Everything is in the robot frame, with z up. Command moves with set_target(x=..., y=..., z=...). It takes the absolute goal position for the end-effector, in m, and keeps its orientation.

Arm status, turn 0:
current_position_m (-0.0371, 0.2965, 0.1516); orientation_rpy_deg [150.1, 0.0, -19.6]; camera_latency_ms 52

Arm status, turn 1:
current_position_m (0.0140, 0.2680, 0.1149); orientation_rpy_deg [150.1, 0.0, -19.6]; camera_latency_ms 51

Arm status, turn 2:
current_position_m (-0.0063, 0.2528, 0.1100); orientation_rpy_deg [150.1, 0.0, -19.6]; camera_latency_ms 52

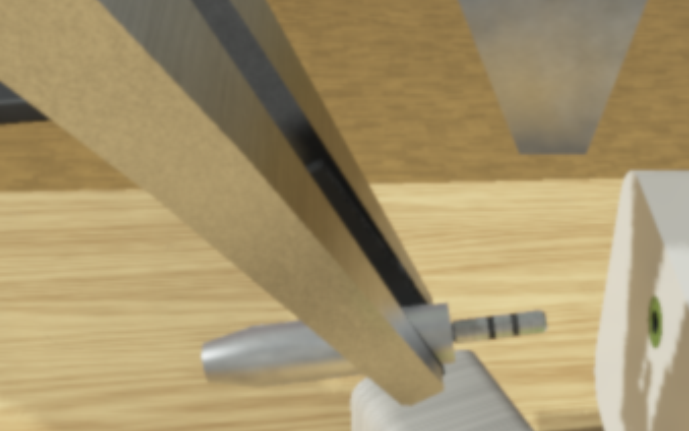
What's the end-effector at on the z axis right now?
0.1100 m

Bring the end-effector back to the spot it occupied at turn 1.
set_target(x=0.0140, y=0.2680, z=0.1149)
